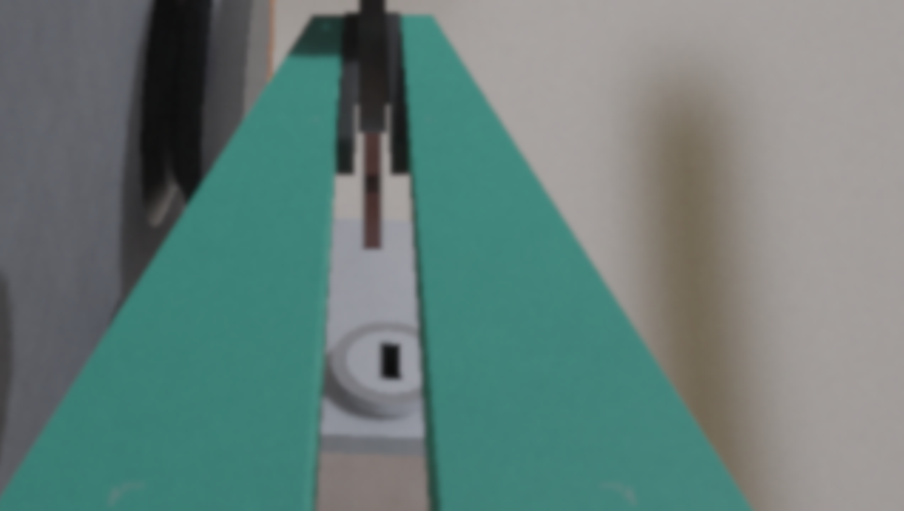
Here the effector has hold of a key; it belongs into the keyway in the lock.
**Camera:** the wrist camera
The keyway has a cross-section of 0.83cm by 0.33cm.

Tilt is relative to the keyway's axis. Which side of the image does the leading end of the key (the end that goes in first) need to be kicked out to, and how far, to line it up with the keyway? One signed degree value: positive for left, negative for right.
3°

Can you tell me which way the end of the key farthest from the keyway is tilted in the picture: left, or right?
Left

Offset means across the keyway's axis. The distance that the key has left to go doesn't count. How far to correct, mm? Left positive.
-4 mm

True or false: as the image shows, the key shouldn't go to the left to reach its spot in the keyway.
True

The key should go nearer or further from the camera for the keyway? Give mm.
Further, 3 mm.

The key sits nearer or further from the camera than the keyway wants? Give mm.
Nearer, 3 mm.
